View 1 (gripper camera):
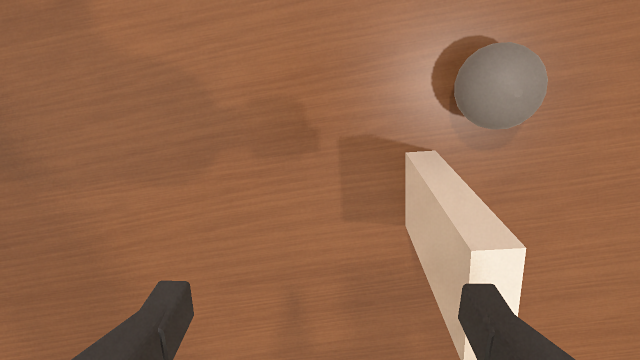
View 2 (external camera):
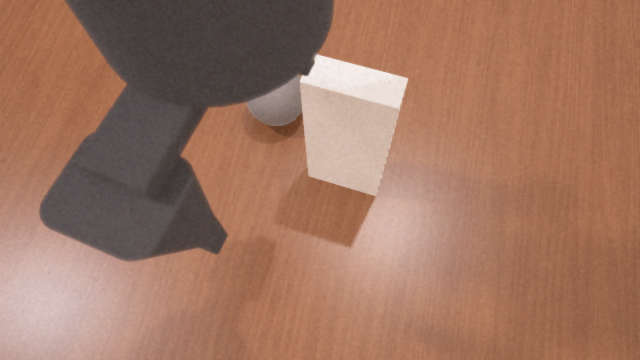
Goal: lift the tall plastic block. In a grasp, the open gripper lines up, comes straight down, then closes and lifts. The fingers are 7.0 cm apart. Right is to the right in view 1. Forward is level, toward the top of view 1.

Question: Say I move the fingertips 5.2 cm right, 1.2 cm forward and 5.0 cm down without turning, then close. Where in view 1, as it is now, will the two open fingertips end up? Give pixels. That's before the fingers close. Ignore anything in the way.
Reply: [371, 188] and [563, 189]

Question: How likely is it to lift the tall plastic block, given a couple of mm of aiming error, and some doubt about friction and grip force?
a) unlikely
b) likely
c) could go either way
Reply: a

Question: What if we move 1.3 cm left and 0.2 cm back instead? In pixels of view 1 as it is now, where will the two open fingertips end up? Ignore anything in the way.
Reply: [144, 304] and [408, 306]
